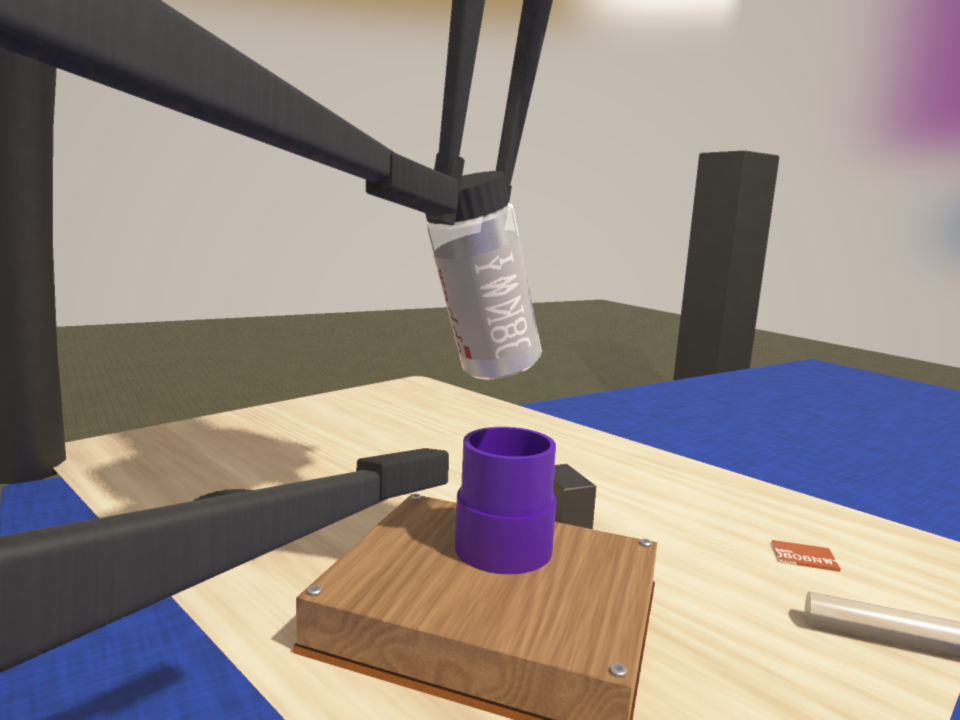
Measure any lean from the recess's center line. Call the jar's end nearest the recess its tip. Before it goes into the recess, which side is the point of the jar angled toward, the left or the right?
It's angled toward the right.

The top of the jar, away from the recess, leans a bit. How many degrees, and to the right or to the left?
14° to the left

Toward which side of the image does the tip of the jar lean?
Right

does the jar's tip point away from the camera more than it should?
yes

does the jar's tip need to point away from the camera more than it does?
no

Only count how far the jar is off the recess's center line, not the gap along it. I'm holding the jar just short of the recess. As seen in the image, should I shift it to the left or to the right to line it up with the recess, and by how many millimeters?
To the right, 5.3 mm

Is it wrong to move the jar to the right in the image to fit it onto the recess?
No

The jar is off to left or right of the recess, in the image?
Left
